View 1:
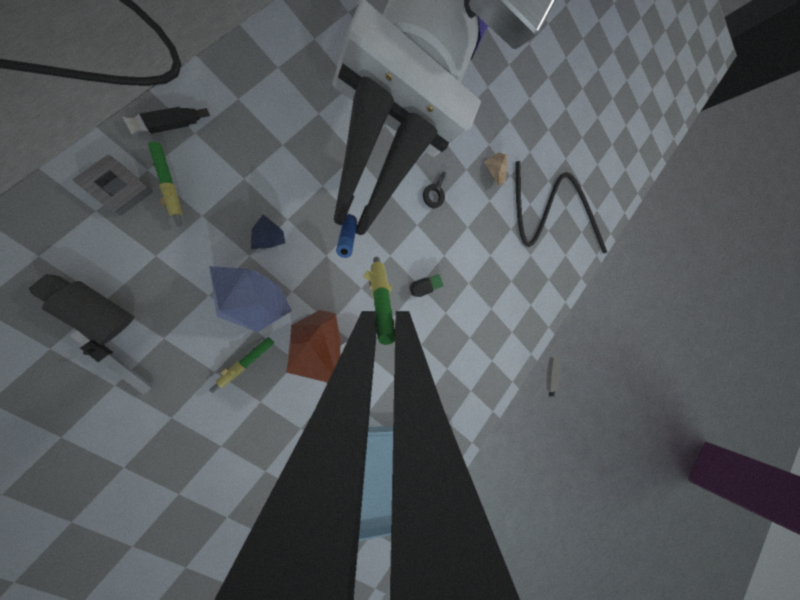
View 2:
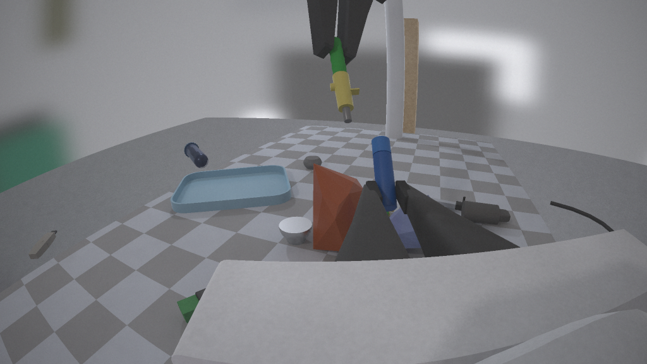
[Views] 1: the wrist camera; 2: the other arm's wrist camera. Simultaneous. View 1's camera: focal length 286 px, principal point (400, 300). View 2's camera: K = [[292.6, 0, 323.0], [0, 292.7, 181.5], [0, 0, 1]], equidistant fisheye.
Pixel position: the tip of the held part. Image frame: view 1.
(376, 259)

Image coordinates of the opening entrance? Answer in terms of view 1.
(344, 251)

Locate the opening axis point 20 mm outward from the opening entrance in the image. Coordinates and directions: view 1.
(340, 270)

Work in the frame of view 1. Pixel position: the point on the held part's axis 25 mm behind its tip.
(379, 284)

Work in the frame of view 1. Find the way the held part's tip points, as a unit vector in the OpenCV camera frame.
[-0.14, -0.69, 0.71]

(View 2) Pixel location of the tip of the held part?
(348, 121)

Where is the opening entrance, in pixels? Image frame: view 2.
(380, 140)

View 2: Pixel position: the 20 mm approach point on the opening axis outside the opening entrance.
(377, 112)

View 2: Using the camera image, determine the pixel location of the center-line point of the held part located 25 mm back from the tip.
(342, 86)

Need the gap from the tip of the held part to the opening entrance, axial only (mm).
6.6

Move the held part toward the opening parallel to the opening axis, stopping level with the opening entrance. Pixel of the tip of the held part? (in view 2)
(348, 131)

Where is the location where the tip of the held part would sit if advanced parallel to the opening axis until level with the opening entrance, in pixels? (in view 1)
(376, 253)

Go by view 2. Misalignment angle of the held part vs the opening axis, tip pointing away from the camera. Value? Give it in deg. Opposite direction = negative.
4

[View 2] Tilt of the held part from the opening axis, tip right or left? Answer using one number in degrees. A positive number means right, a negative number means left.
5

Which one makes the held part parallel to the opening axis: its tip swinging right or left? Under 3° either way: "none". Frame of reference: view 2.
left

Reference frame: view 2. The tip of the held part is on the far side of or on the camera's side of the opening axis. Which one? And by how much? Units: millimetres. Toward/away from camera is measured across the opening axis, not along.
12.4 mm to the camera's side

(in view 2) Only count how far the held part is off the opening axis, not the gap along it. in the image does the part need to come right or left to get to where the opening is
right

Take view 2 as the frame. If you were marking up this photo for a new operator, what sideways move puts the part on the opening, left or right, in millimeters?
Right, 17.3 mm

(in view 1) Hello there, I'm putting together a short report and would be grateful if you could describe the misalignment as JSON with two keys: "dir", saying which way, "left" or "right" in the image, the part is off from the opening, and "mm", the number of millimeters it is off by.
{"dir": "right", "mm": 21.1}
